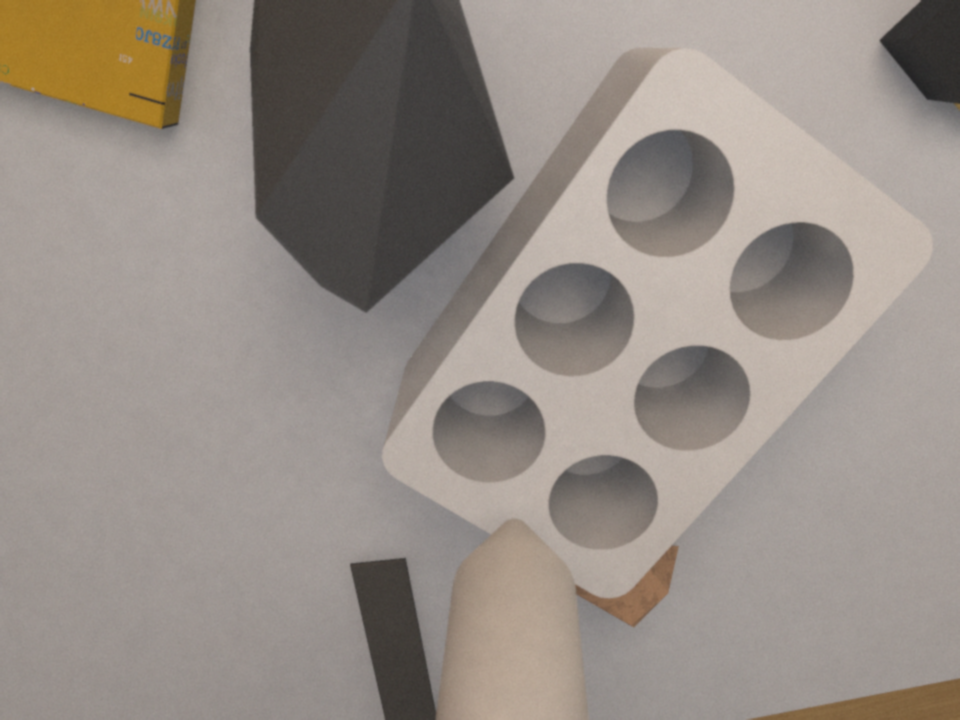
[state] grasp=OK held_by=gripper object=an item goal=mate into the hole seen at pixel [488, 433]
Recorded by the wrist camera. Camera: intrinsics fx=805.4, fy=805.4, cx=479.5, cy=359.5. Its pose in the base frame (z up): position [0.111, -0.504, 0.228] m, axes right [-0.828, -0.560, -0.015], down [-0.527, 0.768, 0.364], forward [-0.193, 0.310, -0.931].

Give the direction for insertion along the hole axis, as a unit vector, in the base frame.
[0.00, 0.00, -1.00]
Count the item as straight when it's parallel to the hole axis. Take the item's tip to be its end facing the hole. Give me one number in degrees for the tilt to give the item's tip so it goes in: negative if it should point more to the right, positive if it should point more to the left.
+1.8°
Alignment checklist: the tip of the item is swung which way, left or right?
right
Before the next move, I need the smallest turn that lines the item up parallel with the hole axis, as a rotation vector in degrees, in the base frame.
[1, -2, 0]
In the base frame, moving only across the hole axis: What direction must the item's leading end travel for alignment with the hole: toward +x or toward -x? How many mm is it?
+x, 14.5 mm
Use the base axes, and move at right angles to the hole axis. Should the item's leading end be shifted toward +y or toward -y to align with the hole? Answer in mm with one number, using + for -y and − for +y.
10.6
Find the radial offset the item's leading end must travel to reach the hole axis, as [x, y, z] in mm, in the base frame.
[14.5, -10.6, 0.0]
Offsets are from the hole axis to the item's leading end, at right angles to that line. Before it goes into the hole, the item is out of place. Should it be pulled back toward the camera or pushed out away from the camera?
Pulled back
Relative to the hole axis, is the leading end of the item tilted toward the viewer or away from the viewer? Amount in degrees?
away, 0.1°
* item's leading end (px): (514, 530)
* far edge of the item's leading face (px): (514, 541)
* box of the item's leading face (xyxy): [501, 518, 528, 541]
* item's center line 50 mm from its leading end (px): (512, 692)
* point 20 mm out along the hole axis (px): (488, 474)
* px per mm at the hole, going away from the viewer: 3.7
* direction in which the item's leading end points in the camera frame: [0.05, -0.36, 0.93]
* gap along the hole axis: 15.9 mm
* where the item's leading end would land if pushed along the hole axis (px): (513, 494)
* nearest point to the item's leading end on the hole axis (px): (488, 465)
